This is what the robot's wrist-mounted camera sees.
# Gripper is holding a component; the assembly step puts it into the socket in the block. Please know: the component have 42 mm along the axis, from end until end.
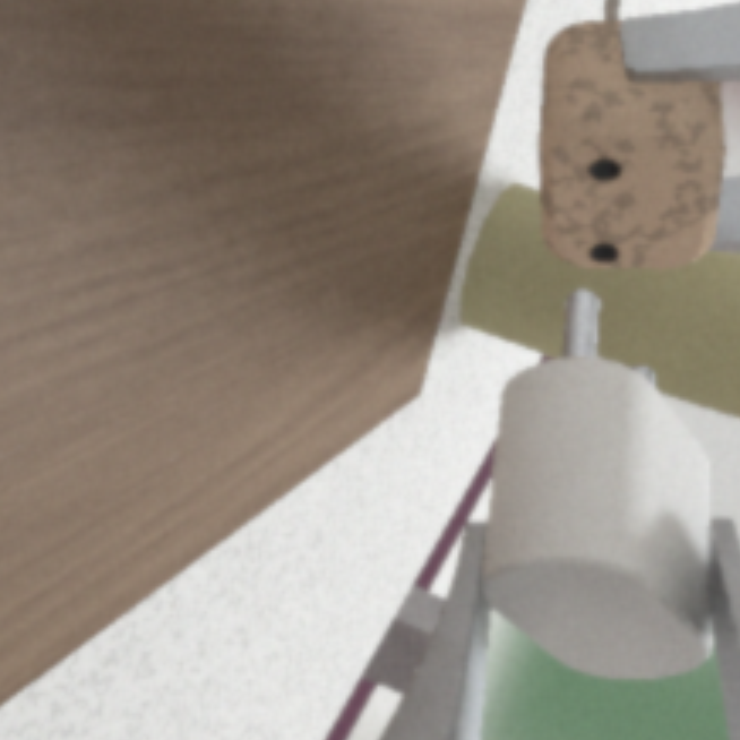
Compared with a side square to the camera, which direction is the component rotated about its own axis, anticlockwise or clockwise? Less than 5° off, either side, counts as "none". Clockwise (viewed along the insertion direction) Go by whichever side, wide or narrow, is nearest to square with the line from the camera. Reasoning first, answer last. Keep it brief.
Across its tip, its midline runs from (598, 339) to (626, 333)
Square to the camera, that would run from (597, 335) to (627, 337)
So it's rolled about 26° anticlockwise
Answer: anticlockwise
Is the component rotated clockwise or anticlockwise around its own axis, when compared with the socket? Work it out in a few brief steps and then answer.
Across its tip, its midline runs from (598, 339) to (626, 333)
Matched to the socket, that would run from (597, 336) to (627, 337)
So it's rolled about 26° anticlockwise
Answer: anticlockwise
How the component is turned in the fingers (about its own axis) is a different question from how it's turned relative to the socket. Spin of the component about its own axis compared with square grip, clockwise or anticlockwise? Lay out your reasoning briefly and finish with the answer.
Across its tip, its midline runs from (598, 339) to (626, 333)
Square in the fingers, that would run from (597, 336) to (627, 337)
So it's rolled about 26° anticlockwise
Answer: anticlockwise
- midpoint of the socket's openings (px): (604, 213)
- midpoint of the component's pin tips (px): (612, 336)
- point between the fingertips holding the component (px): (599, 555)
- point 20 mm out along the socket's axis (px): (603, 318)
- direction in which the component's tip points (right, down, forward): [0.05, -0.79, 0.61]
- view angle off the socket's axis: 48°
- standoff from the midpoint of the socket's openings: 24.3 mm
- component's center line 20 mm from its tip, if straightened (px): (611, 461)
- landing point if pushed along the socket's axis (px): (613, 207)
